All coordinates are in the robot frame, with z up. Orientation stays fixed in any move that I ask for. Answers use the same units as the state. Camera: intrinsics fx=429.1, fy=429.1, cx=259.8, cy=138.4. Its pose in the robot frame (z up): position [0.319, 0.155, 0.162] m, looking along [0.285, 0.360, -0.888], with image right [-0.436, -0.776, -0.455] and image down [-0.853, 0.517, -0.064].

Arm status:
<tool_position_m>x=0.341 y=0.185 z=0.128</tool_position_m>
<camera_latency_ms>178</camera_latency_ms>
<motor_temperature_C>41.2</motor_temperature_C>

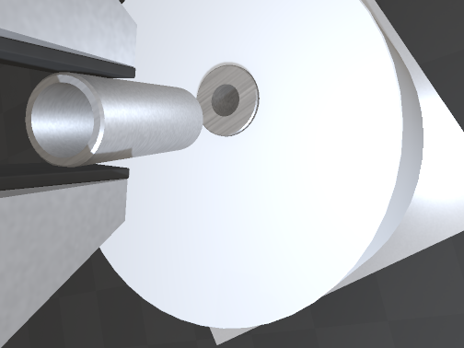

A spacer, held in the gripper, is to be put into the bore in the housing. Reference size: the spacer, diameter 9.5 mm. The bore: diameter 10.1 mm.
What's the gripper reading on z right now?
0.128 m
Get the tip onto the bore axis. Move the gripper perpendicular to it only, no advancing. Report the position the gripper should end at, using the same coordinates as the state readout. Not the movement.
x=0.367 y=0.203 z=0.128
